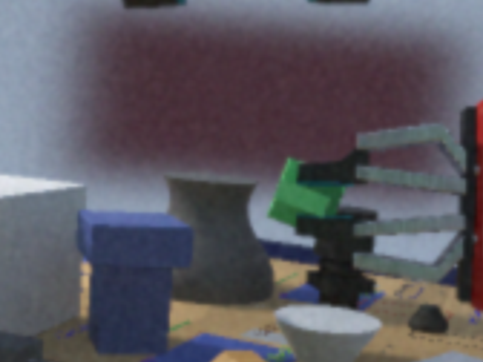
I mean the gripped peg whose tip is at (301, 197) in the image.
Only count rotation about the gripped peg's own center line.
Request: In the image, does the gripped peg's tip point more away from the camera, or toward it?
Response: toward

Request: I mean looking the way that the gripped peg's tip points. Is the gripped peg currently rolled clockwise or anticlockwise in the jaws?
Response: anticlockwise

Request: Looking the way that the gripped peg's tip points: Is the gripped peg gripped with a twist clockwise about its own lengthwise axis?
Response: no

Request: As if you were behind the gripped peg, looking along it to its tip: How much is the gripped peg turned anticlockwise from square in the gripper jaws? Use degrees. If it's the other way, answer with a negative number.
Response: +20
